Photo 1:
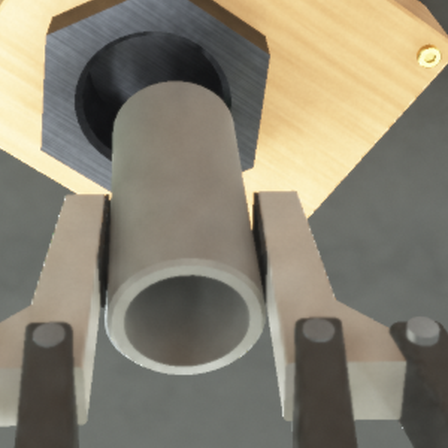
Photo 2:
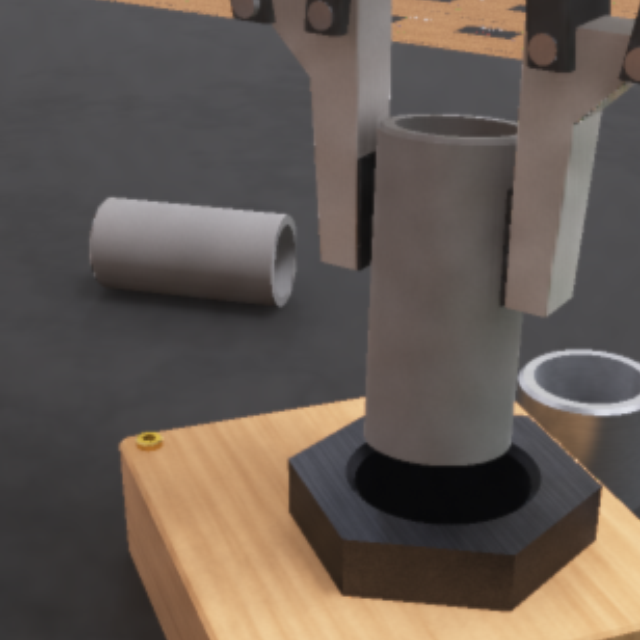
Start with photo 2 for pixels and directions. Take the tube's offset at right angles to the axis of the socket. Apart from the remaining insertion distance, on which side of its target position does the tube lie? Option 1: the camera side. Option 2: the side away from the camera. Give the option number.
2
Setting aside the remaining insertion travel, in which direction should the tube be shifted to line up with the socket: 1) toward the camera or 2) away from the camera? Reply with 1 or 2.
1
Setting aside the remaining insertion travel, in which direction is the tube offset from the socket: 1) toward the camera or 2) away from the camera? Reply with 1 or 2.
2
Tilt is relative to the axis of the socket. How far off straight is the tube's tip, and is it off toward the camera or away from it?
6.8°, toward the camera
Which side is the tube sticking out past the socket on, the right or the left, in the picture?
left
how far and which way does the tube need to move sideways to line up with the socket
1.4 mm right
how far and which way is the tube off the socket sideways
1.4 mm left
